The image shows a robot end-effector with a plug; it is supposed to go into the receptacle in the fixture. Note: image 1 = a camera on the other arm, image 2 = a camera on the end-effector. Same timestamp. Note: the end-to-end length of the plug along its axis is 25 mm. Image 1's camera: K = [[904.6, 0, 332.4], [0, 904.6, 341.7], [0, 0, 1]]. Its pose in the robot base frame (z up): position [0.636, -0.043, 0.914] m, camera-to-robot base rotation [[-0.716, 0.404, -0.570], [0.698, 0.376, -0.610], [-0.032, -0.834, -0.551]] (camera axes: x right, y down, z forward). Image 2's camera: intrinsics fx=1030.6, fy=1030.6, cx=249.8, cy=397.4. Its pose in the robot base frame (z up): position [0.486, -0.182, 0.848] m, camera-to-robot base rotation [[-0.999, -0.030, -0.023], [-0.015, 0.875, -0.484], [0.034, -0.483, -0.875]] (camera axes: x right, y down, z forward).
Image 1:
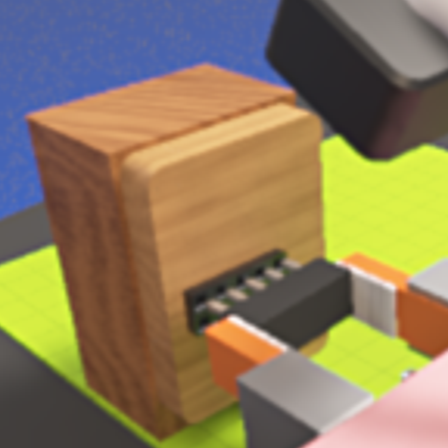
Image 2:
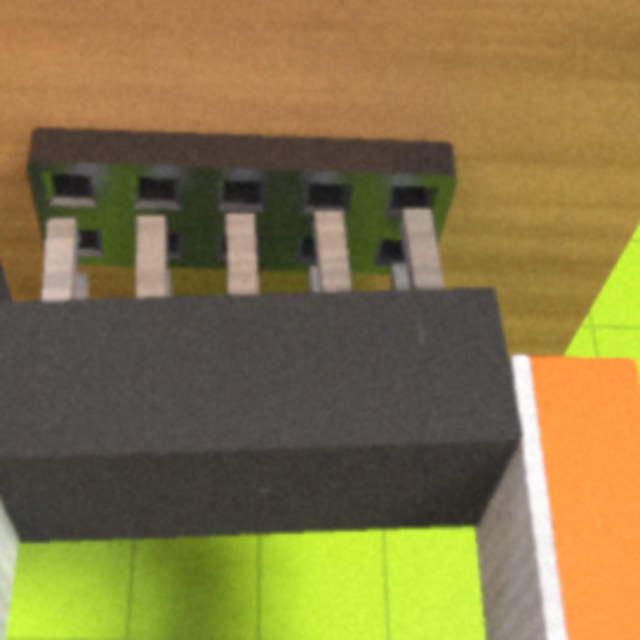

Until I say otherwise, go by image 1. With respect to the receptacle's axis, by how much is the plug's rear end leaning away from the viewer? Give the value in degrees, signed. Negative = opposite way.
1
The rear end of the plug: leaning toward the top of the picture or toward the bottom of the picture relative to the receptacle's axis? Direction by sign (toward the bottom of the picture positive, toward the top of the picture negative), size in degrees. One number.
-3
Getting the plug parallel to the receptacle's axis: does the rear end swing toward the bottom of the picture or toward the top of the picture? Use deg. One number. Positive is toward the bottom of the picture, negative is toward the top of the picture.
3
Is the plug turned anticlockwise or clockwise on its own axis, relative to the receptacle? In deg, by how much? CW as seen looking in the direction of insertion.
1 degree anticlockwise
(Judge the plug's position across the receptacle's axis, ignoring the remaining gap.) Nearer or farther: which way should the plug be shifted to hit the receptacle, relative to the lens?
Farther
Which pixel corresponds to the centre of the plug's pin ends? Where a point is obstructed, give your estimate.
(250, 294)
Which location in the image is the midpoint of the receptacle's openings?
(242, 293)
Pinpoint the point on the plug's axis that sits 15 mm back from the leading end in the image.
(284, 309)
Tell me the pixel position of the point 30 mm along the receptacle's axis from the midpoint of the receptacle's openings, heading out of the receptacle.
(306, 327)
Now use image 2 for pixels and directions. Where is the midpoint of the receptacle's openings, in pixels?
(240, 222)
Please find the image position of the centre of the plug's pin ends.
(240, 250)
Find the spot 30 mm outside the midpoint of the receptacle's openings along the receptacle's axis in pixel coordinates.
(233, 509)
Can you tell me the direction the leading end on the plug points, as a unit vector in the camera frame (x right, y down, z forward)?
[-0.04, -0.86, 0.51]
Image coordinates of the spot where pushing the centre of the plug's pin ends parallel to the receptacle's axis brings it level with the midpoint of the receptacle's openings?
(241, 216)
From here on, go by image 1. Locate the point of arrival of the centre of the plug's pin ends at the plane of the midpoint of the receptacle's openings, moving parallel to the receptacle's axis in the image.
(242, 290)
